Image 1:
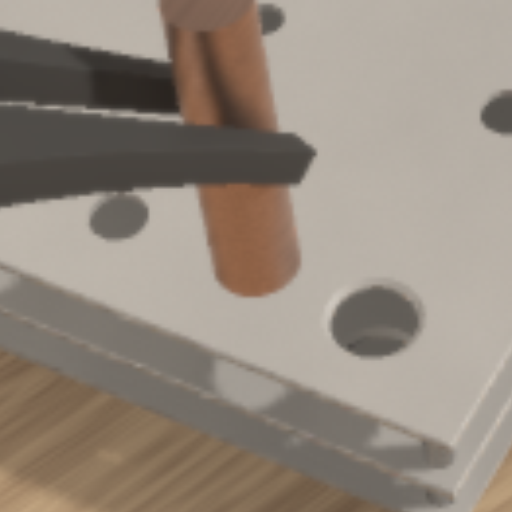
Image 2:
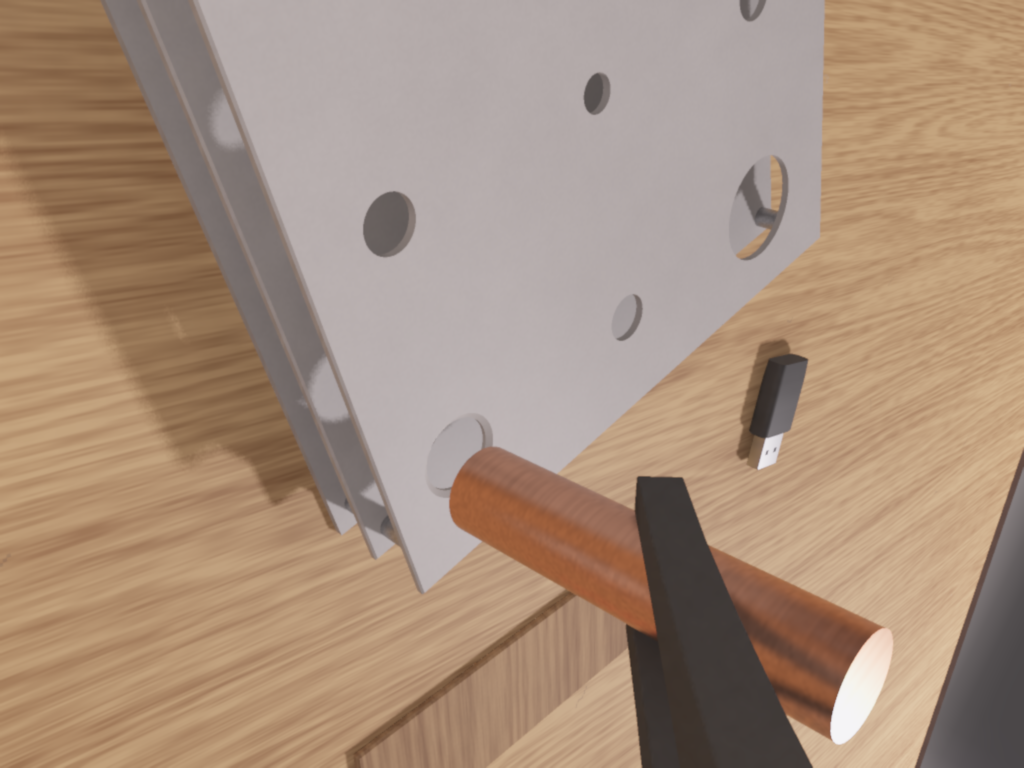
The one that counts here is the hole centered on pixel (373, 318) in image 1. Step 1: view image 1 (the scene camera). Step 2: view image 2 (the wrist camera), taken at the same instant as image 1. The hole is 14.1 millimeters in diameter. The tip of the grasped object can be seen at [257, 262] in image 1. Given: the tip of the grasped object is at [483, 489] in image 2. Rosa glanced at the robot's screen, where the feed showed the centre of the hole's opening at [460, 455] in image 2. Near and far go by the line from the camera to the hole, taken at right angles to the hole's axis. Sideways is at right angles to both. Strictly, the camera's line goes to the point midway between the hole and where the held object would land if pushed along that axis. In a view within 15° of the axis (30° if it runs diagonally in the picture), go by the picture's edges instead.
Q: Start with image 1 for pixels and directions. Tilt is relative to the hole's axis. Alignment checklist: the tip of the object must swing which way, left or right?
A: left
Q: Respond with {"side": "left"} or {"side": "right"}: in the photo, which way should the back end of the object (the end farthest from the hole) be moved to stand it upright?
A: {"side": "right"}
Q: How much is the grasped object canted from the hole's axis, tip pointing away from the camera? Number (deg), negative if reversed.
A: -3
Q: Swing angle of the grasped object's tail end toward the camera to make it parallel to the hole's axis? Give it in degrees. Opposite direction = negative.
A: 3
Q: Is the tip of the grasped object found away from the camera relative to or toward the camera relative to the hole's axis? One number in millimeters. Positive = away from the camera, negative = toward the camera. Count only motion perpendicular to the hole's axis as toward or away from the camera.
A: -2
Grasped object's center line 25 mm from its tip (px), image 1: [237, 158]
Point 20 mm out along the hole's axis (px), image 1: [367, 244]
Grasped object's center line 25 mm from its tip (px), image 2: [611, 555]
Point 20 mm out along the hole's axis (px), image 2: [541, 502]
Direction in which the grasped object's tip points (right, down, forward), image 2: [-0.70, -0.28, 0.65]
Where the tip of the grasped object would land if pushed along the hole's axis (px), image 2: [394, 437]
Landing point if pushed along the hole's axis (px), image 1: [267, 340]
